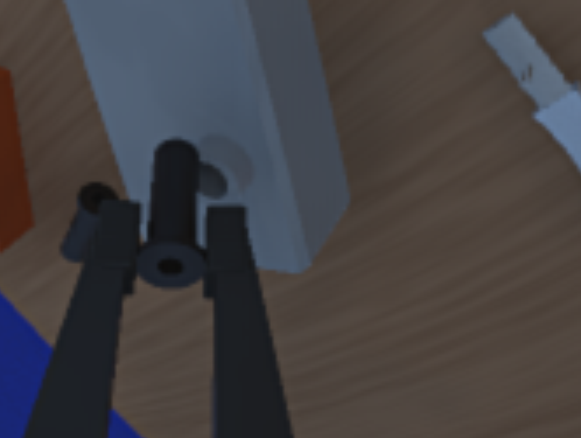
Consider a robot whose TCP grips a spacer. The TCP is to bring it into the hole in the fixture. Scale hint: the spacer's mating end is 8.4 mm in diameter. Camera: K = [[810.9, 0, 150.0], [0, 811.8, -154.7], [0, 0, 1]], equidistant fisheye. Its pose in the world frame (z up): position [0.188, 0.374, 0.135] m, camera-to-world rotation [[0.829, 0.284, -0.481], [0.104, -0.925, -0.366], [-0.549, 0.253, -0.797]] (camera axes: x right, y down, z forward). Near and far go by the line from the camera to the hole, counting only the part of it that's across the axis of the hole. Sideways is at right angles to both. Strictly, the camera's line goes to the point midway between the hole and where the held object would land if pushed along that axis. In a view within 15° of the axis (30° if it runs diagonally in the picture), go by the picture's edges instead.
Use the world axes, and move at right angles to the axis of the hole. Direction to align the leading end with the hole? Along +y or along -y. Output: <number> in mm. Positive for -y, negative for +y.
+5.5

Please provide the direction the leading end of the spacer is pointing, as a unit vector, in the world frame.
[-0.50, -0.05, -0.87]
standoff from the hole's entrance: 3.1 mm
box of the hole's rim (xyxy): [187, 161, 228, 199]

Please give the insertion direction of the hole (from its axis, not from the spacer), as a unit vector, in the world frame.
[0.00, 0.00, -1.00]
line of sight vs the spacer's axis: 40°
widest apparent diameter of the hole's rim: 46 px
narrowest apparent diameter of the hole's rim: 30 px
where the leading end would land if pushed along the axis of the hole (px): (185, 147)

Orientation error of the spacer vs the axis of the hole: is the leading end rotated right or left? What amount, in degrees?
26° left

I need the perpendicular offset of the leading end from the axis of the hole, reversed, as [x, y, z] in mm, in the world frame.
[5.9, -5.5, 0.0]
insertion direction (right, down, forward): [0.55, -0.25, 0.80]
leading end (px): (176, 155)

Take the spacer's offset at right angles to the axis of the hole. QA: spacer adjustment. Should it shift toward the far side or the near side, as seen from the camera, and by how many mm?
Far side, 2.8 mm

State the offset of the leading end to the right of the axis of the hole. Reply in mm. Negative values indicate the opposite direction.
-7.6
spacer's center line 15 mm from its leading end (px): (173, 210)
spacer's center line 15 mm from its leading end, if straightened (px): (130, 200)

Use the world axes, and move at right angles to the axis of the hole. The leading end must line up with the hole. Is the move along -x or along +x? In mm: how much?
5.9 mm +x
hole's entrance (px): (207, 180)
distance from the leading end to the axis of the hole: 8.1 mm
